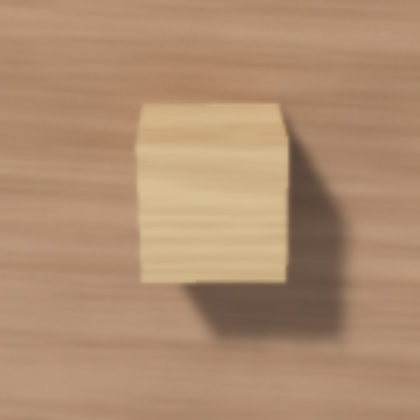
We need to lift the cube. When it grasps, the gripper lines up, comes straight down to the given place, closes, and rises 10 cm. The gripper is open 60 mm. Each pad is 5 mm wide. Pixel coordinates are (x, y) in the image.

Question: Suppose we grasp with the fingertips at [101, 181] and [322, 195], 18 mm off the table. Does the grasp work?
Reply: Yes
